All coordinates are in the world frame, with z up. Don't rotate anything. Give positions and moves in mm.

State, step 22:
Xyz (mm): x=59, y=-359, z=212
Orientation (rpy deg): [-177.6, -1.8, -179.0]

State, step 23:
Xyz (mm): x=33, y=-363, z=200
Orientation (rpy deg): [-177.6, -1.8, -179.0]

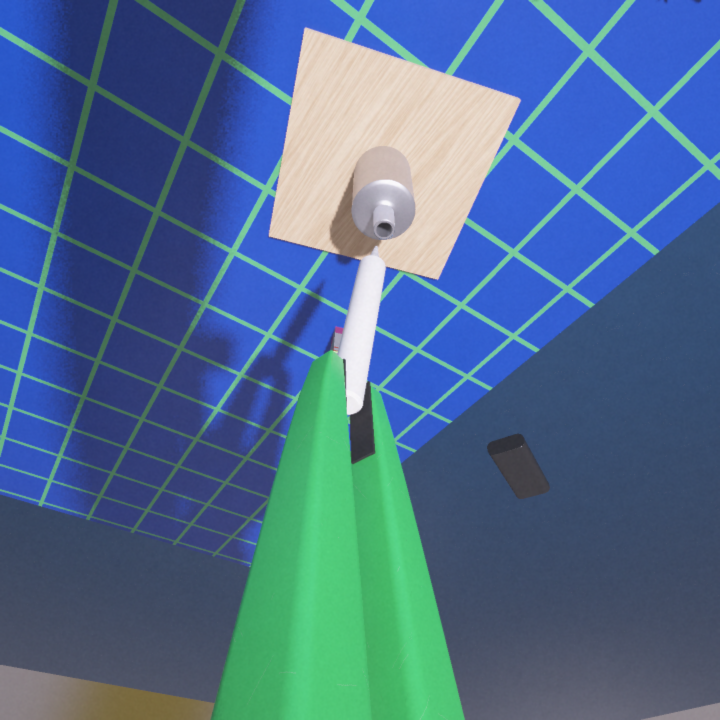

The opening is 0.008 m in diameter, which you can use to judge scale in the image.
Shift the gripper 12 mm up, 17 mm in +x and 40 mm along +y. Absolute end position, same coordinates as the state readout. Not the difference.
x=50, y=-323, z=212
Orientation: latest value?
[-177.6, -1.8, -179.0]
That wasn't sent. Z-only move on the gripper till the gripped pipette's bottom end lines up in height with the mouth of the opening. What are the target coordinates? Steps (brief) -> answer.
Now at x=33, y=-363, z=200
Move by x=0, y=0, z=-26
x: 33 + 0 = 33
y: -363 + 0 = -363
z: 200 - 26 = 174
So: x=33, y=-363, z=174
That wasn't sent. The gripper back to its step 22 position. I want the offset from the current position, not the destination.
x=26, y=4, z=12
